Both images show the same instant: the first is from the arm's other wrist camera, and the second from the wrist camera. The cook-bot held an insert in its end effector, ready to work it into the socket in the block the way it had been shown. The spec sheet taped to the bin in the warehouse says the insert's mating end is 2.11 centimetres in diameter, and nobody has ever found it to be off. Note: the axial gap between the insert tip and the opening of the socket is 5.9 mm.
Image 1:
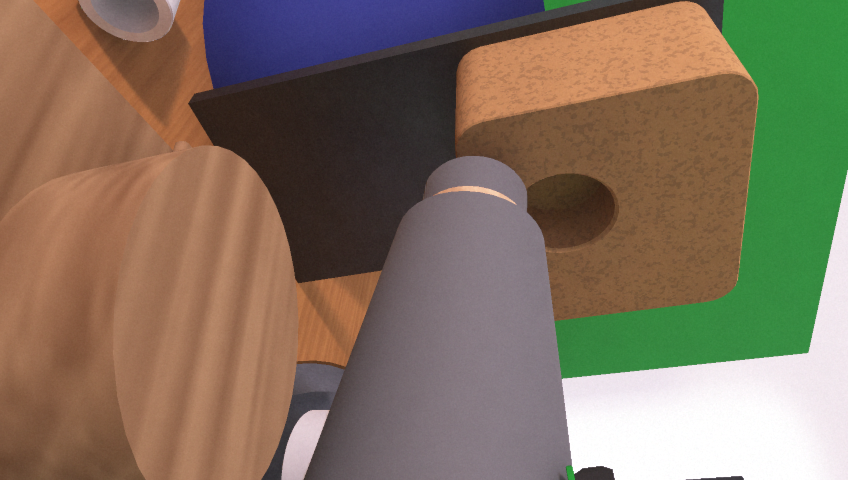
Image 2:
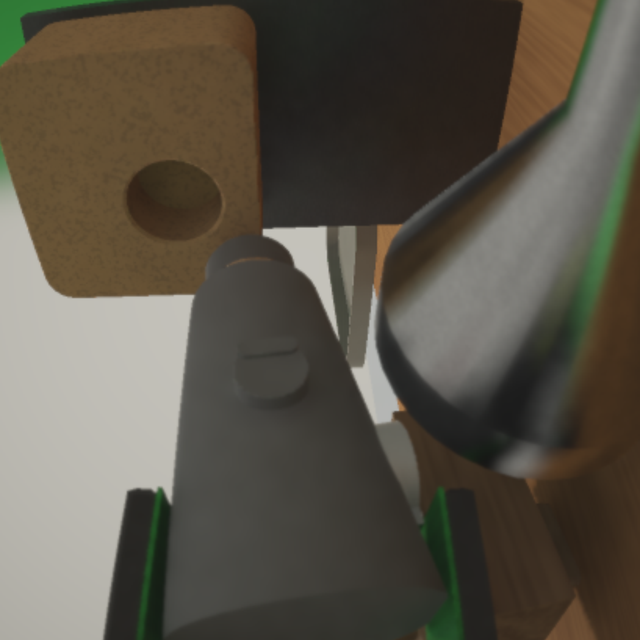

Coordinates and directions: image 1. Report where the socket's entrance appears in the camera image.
[563, 215]

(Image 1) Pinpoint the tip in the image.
[475, 193]

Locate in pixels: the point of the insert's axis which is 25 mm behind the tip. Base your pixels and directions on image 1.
[464, 288]

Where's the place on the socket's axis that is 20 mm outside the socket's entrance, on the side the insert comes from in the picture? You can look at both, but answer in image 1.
[575, 281]

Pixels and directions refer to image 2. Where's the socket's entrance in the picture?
[173, 204]

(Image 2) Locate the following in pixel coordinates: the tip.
[249, 269]

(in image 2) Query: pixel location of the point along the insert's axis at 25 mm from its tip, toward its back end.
[260, 345]

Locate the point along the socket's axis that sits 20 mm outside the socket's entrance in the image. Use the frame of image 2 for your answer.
[161, 260]

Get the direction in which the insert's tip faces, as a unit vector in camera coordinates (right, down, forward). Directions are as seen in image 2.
[-0.16, -0.62, 0.77]

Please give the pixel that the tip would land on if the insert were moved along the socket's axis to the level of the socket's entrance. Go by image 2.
[250, 253]

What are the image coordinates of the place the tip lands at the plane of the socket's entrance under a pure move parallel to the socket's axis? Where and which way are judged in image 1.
[475, 176]

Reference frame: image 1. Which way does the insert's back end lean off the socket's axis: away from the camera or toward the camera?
Away

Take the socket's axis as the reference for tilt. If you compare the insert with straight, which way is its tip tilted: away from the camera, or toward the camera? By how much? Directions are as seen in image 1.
Toward the camera, 2 degrees

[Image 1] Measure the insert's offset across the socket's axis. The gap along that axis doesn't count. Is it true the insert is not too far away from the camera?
Yes

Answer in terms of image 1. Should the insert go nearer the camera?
No

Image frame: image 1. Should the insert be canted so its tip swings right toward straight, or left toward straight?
Left

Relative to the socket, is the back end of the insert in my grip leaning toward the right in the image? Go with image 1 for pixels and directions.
No
